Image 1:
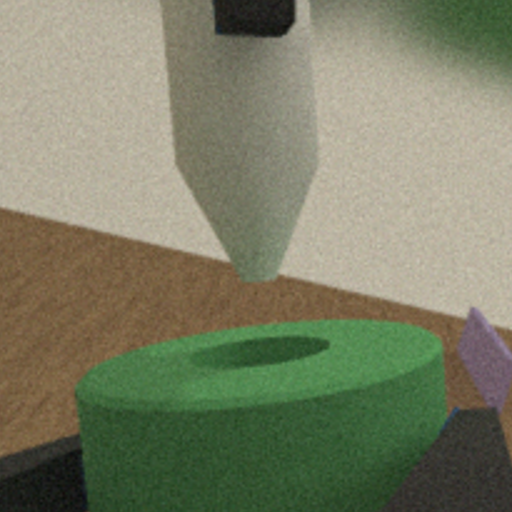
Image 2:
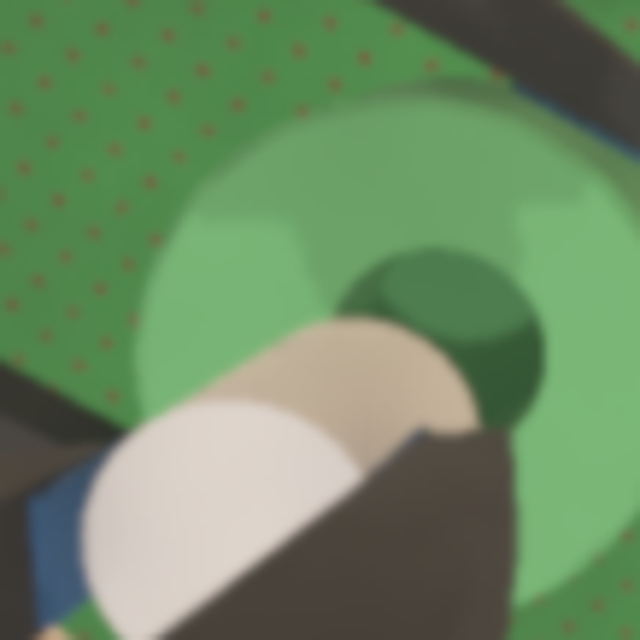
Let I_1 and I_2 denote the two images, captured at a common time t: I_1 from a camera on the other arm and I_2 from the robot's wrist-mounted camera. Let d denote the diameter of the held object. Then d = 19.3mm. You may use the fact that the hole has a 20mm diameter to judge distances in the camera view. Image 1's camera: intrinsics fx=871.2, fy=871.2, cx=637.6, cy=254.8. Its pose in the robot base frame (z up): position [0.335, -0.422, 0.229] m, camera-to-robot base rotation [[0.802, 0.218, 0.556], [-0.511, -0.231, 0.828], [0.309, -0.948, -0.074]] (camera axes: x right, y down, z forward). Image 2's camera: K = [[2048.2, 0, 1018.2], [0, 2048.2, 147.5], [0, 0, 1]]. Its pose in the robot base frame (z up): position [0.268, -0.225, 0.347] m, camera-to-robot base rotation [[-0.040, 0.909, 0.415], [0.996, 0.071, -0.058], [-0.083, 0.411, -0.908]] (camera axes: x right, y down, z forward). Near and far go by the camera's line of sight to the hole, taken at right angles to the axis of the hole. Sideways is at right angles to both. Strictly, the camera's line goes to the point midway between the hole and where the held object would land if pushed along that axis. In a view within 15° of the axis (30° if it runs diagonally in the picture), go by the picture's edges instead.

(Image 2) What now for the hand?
Tilt the held object's back end 2.3° right, pivoting on its tip. Shift the held object 0.8 mm up in the image. Then slide it straight in.
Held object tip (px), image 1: (259, 279)
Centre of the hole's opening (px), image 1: (260, 351)
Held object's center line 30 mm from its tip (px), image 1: (242, 74)
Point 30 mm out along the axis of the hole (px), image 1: (242, 150)
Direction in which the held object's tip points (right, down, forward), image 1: [0.01, 0.99, 0.16]
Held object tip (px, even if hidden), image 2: (413, 389)
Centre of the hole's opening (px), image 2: (437, 354)
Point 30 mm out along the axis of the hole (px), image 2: (355, 435)
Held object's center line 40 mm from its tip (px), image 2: (257, 525)
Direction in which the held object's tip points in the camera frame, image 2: [-0.03, -0.11, 0.99]
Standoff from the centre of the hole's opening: 10.9 mm
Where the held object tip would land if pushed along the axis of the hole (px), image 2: (439, 362)
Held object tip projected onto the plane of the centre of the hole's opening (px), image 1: (265, 350)
